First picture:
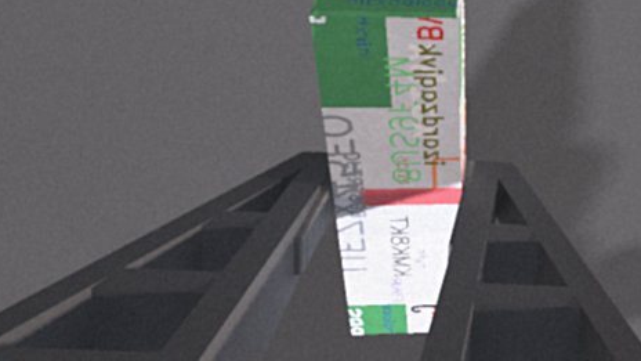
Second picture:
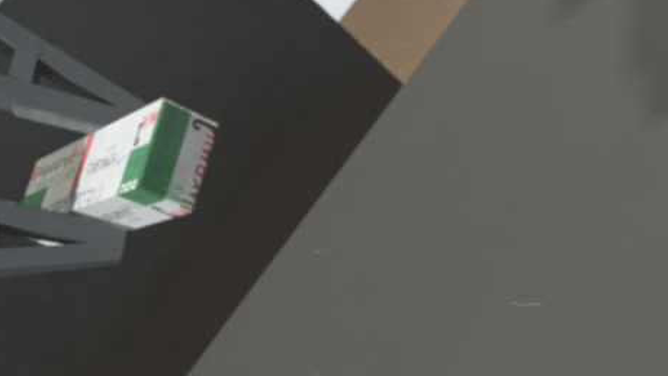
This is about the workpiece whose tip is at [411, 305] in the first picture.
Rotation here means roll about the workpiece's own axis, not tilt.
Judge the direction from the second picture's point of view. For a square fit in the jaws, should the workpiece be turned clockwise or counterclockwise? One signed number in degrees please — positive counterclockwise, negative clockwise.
5

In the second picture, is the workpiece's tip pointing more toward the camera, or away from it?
Toward
